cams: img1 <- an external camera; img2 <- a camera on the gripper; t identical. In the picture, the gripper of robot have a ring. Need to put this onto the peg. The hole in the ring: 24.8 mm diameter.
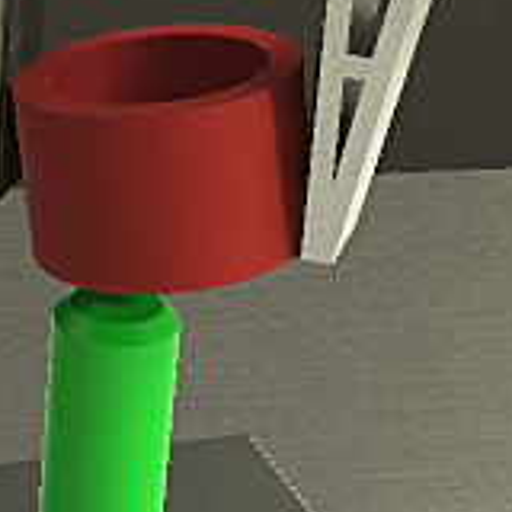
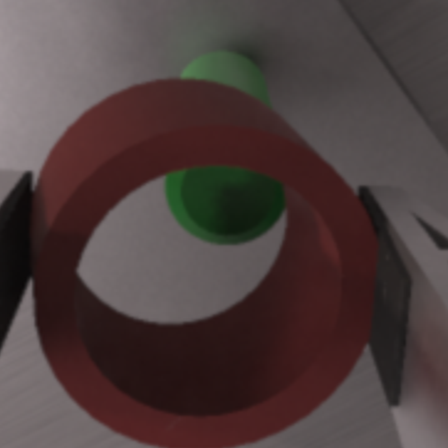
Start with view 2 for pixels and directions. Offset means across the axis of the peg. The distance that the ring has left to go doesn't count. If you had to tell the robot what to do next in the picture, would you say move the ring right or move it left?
I'd say move it right.

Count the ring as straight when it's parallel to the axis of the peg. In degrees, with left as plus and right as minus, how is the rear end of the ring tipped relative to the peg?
-10°
